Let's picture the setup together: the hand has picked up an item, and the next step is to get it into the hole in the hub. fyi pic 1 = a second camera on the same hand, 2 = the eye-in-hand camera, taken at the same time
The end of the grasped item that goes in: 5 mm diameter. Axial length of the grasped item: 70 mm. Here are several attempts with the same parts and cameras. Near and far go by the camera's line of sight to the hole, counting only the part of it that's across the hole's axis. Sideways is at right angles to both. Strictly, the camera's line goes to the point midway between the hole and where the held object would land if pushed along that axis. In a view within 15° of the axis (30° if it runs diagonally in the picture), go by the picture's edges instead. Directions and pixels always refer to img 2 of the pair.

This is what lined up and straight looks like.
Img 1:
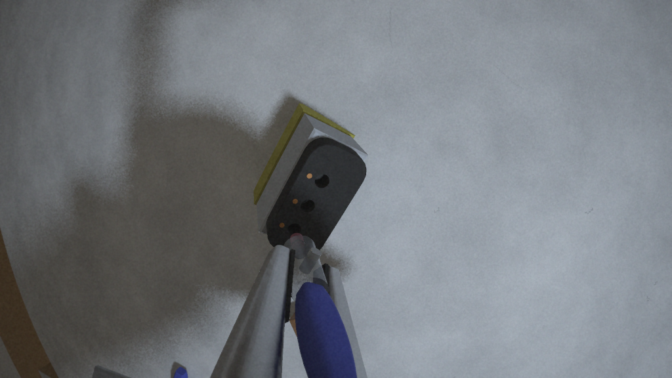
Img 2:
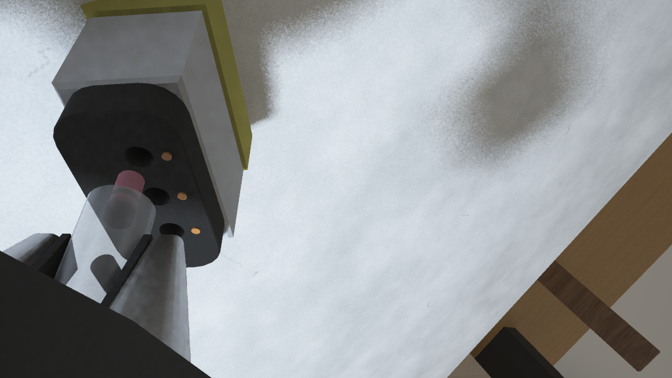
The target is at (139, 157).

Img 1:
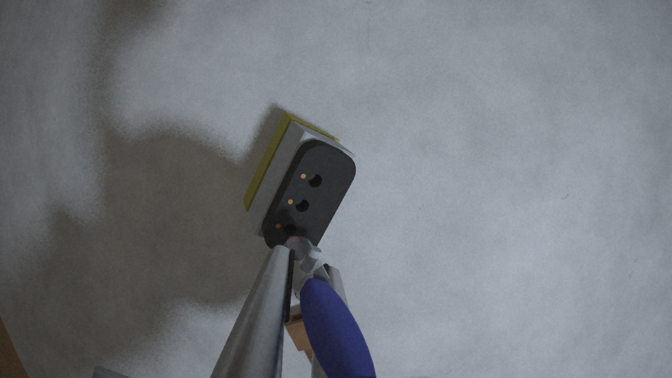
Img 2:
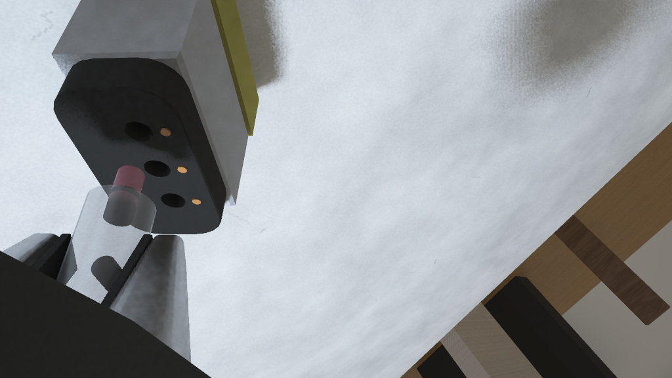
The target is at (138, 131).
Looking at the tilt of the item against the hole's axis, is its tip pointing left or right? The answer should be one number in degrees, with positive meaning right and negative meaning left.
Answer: -1.3

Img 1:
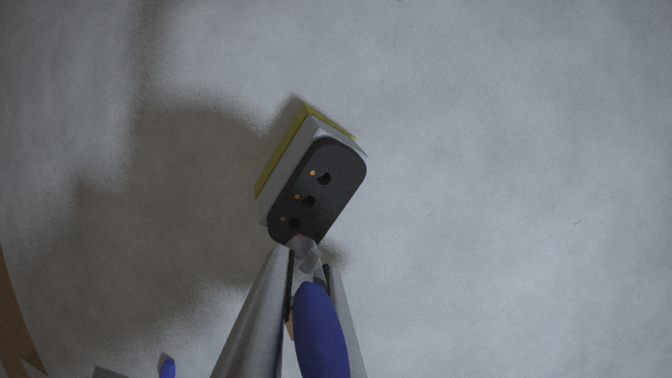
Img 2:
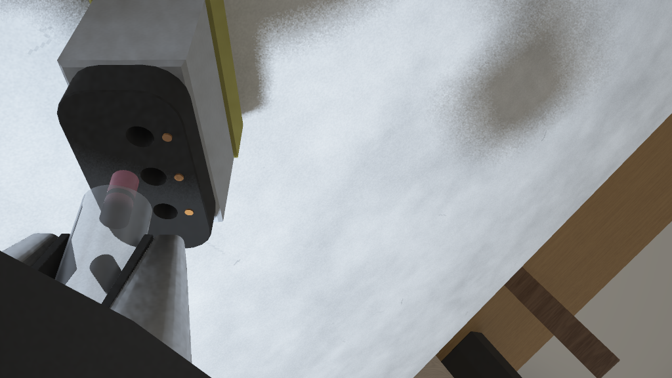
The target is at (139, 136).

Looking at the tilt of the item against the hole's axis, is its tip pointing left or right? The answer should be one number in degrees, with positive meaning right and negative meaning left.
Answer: -2.7

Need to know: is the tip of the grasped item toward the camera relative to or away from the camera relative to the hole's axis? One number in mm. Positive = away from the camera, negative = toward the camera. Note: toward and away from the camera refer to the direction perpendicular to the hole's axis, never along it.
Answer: 0.3

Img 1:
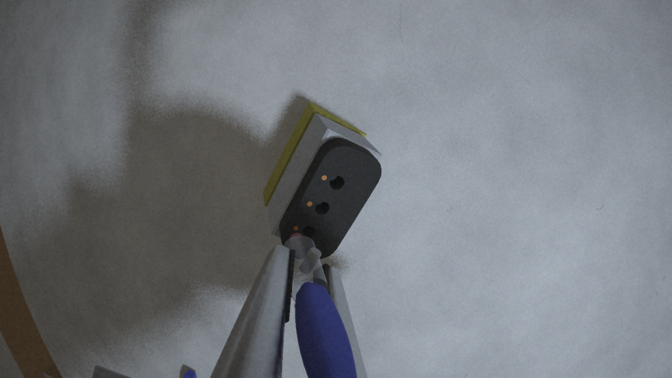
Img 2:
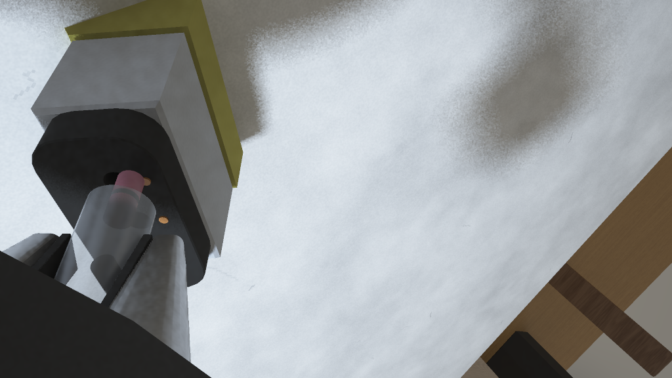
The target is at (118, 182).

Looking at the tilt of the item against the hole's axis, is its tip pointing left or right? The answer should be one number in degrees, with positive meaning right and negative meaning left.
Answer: -0.7

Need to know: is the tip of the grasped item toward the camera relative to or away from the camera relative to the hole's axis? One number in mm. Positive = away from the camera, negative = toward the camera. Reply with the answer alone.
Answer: -4.8

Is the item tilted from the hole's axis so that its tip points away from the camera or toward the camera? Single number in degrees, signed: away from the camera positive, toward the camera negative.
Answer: 0.0

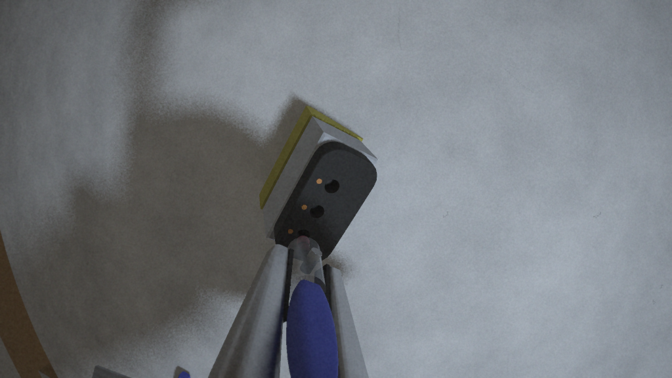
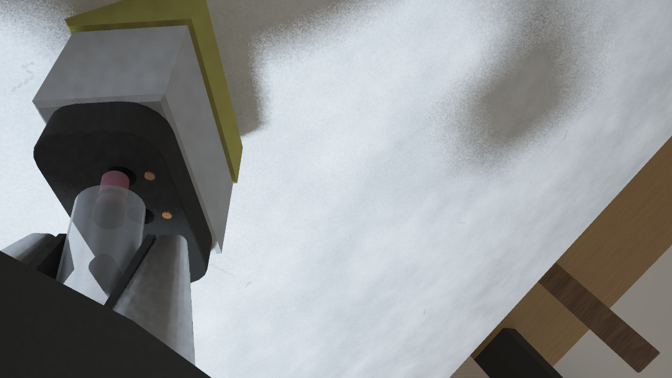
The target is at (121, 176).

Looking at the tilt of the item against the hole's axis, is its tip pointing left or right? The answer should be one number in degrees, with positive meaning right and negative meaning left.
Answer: -6.9

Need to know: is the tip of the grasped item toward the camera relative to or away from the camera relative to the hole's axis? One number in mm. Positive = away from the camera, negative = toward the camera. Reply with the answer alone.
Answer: -0.9
